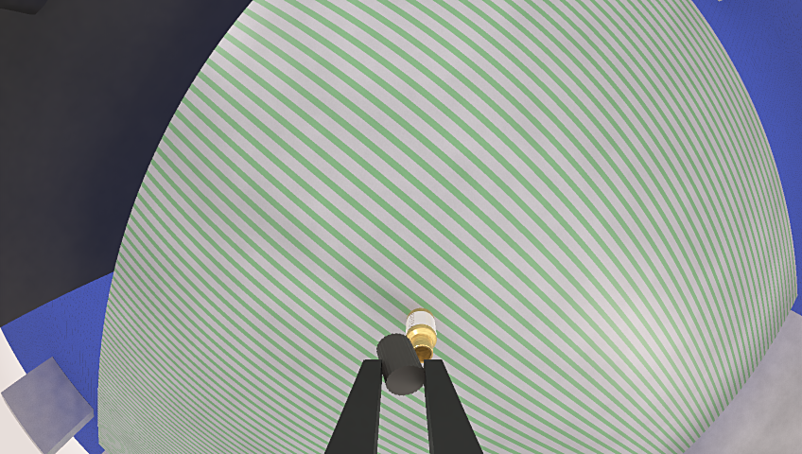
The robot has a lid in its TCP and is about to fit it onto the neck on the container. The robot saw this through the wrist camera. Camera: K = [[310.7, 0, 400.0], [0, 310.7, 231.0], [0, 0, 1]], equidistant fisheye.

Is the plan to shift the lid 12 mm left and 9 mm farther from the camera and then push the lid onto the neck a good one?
Not yet. That move goes the wrong way. Swing the lid's rear end 14.9° left and 2.8° closer to the camera, pivoting on its leading end. Move the lid 12 mm right and 9 mm farther from the camera. Then push it straight on.

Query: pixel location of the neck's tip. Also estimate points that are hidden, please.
[421, 354]

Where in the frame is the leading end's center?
[394, 347]

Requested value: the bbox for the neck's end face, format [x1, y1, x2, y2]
[410, 345, 433, 363]

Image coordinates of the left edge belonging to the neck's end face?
[410, 354]

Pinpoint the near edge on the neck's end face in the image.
[422, 345]

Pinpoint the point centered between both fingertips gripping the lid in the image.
[402, 366]

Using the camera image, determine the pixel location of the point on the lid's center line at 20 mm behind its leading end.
[405, 377]

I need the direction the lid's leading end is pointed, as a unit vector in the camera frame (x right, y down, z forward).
[-0.22, -0.25, 0.94]

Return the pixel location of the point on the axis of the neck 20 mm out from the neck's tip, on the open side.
[422, 381]

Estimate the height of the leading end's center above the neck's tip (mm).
9 mm

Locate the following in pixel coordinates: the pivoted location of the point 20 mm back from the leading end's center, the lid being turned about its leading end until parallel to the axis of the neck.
[391, 376]

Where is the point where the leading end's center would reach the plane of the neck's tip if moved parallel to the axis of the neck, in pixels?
[395, 337]
